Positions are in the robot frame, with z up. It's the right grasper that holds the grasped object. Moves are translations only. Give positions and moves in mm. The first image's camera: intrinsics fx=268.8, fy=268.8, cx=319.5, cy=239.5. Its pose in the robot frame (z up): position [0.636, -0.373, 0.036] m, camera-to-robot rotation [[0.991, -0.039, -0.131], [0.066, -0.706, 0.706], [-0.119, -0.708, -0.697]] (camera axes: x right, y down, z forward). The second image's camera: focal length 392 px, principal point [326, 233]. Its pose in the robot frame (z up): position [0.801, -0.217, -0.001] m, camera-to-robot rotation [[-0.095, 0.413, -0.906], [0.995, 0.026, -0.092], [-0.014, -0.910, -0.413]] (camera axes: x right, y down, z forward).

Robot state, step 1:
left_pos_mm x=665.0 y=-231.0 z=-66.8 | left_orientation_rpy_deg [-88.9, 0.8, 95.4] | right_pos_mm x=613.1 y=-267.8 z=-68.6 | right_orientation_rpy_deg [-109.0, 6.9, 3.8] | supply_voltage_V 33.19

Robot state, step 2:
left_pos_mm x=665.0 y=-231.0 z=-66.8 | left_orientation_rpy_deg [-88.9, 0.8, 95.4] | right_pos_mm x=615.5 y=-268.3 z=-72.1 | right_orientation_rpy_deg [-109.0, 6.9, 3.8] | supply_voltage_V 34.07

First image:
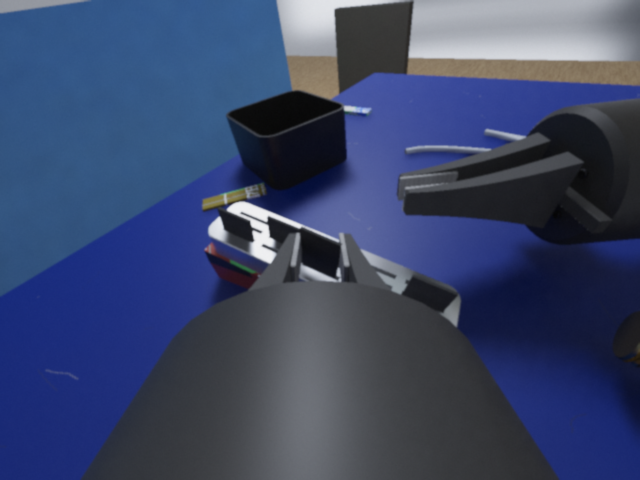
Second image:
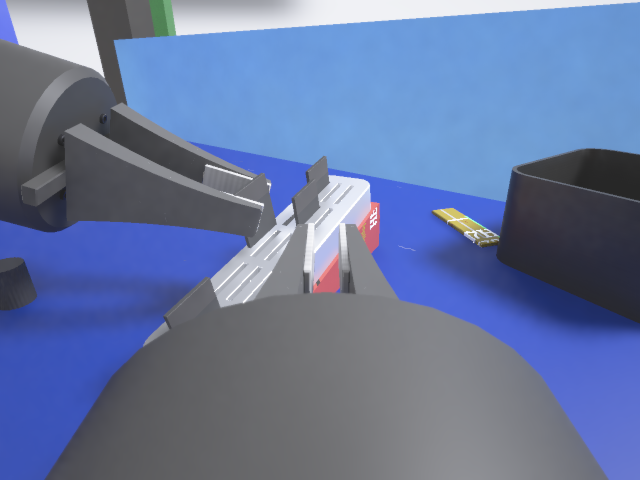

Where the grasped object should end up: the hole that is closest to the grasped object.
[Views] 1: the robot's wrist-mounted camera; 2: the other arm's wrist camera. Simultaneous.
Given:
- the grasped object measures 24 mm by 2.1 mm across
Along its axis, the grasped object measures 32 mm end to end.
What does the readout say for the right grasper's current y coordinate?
-268.3
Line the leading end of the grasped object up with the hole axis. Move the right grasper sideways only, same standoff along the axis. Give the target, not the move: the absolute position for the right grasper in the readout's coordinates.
x=617.3 y=-266.7 z=-72.3
